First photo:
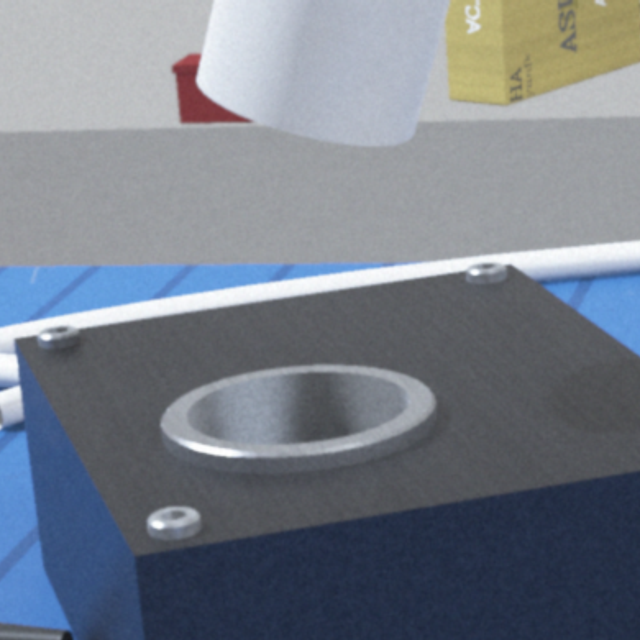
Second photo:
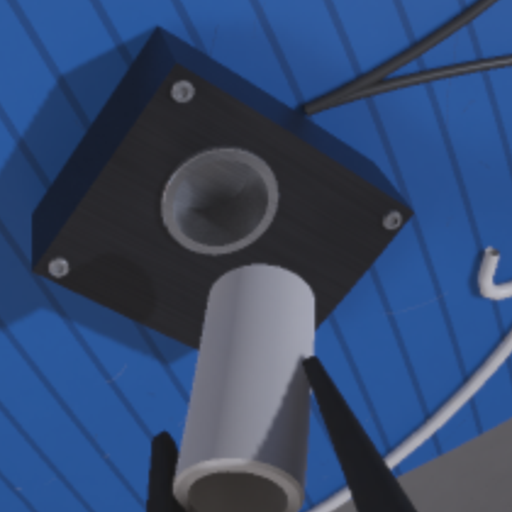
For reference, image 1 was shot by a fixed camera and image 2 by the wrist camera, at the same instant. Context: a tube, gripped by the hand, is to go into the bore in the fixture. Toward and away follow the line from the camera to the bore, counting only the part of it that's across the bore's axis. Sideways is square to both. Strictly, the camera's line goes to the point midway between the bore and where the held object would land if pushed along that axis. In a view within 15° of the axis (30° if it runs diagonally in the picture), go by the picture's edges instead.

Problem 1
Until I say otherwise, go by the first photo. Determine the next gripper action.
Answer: Tilt the tube's back end 18° left and 5° to the far side, pivoting on its tip. Move the tube 4 mm left and 10 mm to the near side. Then guide it straight in.
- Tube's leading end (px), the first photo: (306, 104)
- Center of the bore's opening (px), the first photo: (297, 406)
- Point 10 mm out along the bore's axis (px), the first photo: (290, 325)
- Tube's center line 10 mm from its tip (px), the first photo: (326, 21)
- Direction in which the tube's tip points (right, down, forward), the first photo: [-0.24, 0.87, 0.44]
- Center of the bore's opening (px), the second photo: (221, 204)
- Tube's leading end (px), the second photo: (261, 305)
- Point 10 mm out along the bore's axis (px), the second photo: (228, 222)
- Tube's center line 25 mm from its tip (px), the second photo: (252, 383)
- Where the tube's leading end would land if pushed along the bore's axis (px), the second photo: (233, 234)
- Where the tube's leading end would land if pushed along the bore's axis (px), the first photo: (328, 378)
